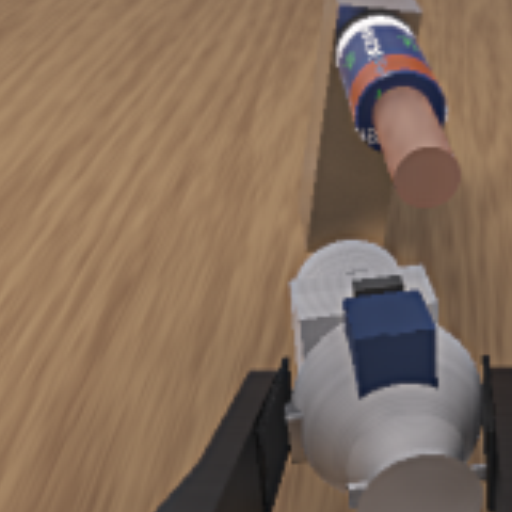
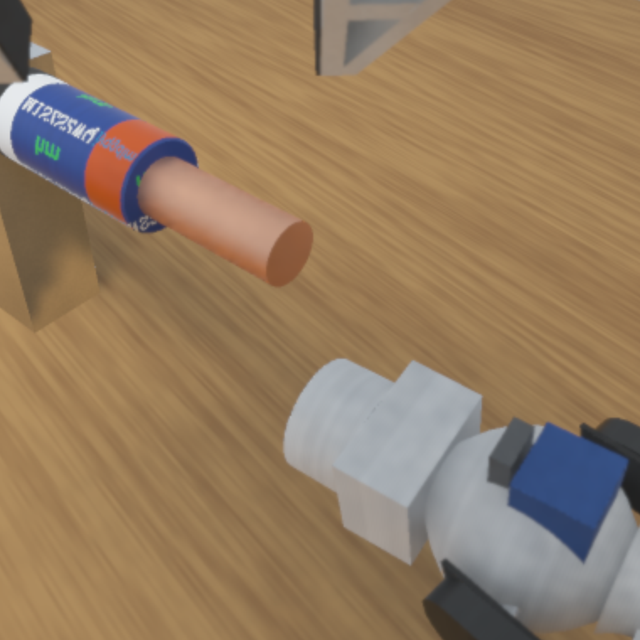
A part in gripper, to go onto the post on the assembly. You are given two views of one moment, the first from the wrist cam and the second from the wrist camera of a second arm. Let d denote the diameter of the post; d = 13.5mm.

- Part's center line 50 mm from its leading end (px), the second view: x=600, y=565
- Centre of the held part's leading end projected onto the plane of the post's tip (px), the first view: x=336, y=236
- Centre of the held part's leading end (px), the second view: x=319, y=411
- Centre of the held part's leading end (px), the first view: x=348, y=289
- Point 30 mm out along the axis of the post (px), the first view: x=457, y=251
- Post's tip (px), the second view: x=290, y=254
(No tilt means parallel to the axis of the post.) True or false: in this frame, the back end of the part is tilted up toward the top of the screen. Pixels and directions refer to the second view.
True
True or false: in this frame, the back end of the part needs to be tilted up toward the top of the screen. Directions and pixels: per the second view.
False
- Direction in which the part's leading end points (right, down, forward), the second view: [-0.82, -0.35, 0.46]
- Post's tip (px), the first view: x=427, y=178
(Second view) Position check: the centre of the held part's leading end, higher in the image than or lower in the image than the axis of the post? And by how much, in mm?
Lower, 21.6 mm
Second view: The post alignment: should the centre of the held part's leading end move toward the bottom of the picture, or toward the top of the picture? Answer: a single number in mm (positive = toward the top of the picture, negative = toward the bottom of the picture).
21.6
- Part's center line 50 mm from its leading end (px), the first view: x=402, y=452
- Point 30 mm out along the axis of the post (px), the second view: x=425, y=326
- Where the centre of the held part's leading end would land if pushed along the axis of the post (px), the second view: x=232, y=356
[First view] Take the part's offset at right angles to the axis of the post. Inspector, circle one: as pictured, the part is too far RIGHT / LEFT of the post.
Left
